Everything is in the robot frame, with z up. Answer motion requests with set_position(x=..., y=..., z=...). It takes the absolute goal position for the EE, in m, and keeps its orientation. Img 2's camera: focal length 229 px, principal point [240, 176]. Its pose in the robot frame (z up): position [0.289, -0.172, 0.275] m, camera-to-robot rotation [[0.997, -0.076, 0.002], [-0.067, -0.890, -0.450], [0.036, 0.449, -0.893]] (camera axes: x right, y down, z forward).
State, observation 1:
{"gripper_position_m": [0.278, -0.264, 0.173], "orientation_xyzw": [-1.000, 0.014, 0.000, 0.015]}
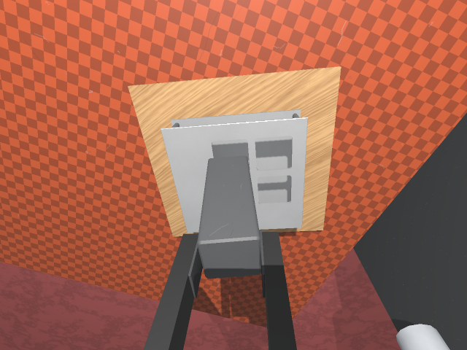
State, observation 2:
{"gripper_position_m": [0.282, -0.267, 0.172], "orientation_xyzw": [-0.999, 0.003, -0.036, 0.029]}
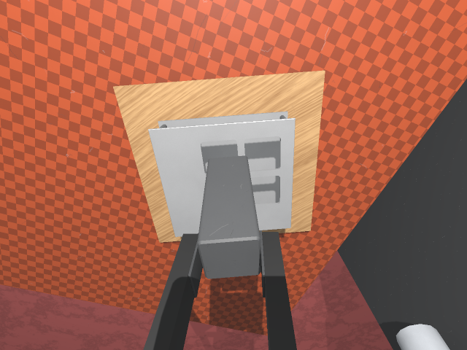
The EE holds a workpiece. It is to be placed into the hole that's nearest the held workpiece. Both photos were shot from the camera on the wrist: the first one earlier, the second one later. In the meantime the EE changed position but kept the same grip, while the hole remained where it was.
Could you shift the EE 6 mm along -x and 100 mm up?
set_position(x=0.276, y=-0.267, z=0.272)
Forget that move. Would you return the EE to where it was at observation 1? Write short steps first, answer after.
Now at [0.282, -0.267, 0.172]
Move by [-0.004, 0.003, 0.001]
x: 0.282 - 0.004 = 0.278
y: -0.267 + 0.003 = -0.264
z: 0.172 + 0.001 = 0.173
=> set_position(x=0.278, y=-0.264, z=0.173)
